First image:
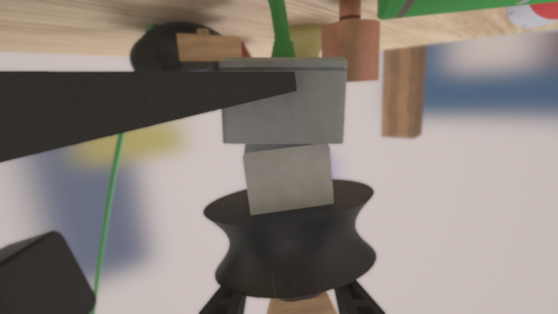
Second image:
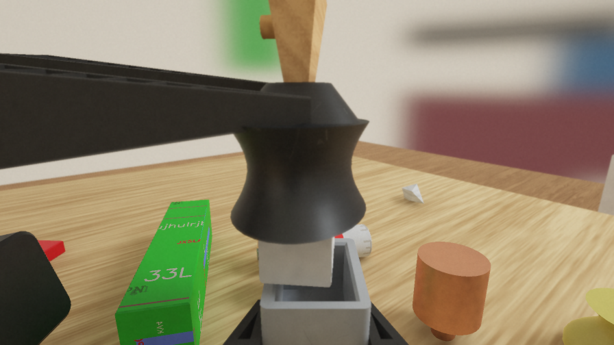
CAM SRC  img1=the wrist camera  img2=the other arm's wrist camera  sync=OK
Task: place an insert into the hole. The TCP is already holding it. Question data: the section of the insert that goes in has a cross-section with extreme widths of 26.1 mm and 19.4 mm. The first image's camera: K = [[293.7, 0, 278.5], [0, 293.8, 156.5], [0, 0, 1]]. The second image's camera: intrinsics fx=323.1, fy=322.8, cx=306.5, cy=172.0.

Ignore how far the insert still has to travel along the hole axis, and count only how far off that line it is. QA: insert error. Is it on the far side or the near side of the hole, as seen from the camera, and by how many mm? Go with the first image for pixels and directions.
Near side, 4.0 mm
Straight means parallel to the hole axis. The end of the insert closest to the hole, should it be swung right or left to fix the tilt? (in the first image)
It should be swung right.
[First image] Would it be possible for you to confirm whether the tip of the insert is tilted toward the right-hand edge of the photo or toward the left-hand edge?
It is tilted toward the left-hand edge.
